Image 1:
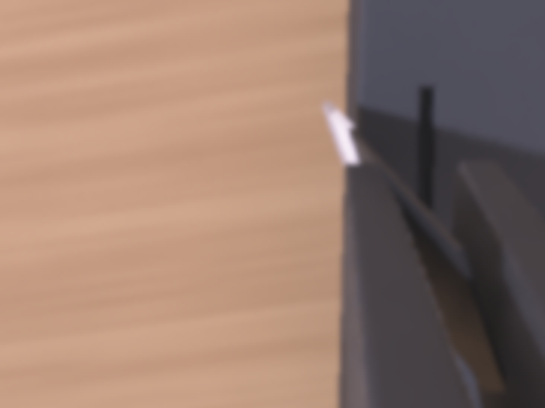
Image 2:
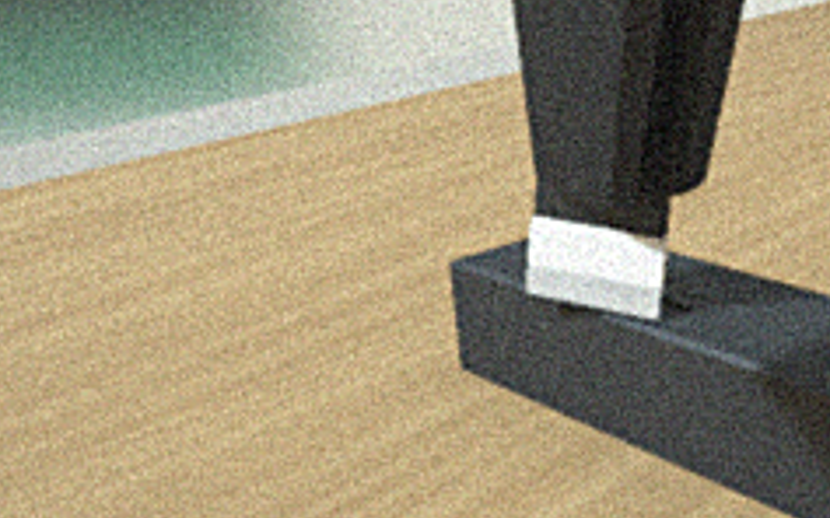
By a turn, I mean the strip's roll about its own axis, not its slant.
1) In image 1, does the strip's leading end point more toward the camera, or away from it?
Away
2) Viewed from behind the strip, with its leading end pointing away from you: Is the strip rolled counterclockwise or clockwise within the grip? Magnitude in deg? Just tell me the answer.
Counterclockwise, 20°
